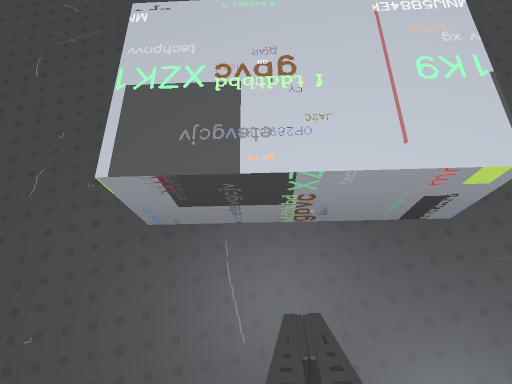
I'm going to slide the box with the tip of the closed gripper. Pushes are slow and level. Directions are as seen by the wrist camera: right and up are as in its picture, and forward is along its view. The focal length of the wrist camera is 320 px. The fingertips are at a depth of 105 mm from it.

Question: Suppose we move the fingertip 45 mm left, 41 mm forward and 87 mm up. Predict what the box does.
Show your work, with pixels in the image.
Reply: The push goes from (301, 328) to (189, 98).
In the image, it goes mostly up.
The center of mass is at (295, 113).
The push's line passes left of the center of mass.
Pushing up, left of the center of mass, turns it clockwise.
Answer: It slides, and turns clockwise by about 35° (seen from above).
